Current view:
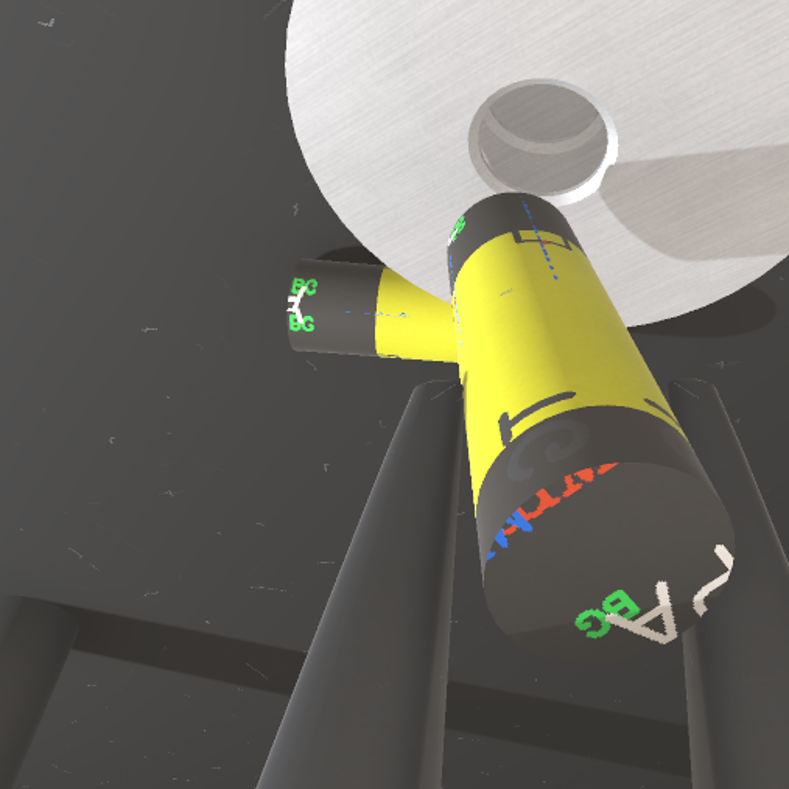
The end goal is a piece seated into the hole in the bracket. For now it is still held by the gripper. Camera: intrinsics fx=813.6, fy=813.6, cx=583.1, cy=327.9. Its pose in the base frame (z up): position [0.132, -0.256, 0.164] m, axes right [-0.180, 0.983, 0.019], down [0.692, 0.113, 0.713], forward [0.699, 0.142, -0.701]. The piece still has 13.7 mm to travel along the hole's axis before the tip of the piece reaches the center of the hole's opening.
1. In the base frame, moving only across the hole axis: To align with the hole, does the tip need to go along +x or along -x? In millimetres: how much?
14.8 mm -x
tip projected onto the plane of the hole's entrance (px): [515, 209]
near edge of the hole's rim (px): [546, 87]
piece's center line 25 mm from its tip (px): [530, 310]
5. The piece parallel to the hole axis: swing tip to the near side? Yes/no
yes
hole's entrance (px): [543, 147]
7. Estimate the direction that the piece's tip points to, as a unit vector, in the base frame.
[0.36, -0.11, -0.93]
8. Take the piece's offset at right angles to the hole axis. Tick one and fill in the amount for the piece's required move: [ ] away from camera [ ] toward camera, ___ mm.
Toward camera, 14.4 mm
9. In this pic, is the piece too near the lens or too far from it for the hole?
Too far
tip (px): [512, 254]
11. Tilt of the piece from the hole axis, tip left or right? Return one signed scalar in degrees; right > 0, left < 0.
-8
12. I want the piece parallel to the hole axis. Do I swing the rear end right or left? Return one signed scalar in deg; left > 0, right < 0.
8
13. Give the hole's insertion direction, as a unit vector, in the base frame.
[0.00, 0.00, -1.00]
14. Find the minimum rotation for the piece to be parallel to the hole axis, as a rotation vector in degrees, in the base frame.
[6, 21, 0]
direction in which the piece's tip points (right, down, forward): [-0.19, -0.43, 0.88]
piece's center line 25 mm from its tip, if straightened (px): [505, 355]
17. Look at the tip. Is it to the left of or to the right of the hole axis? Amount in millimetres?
4.7 mm left
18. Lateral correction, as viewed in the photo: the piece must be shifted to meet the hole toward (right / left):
Right
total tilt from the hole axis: 22 degrees
